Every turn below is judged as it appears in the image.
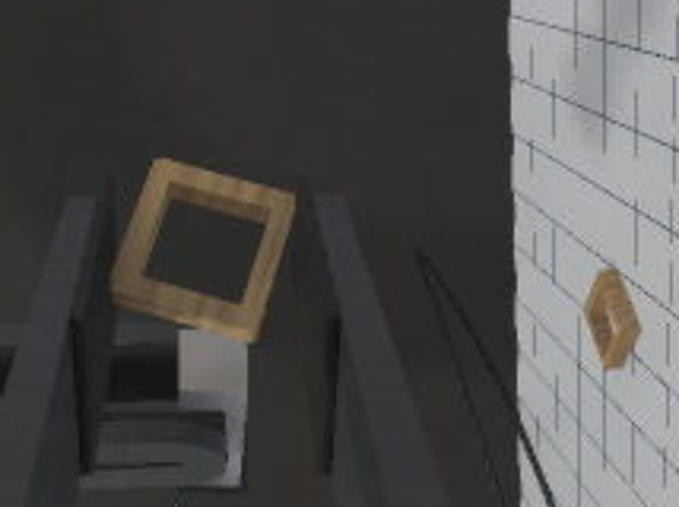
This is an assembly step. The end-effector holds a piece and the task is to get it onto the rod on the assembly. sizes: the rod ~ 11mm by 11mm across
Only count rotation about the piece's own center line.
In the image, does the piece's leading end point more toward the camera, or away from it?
Away

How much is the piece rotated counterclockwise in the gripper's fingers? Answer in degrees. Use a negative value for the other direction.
-18
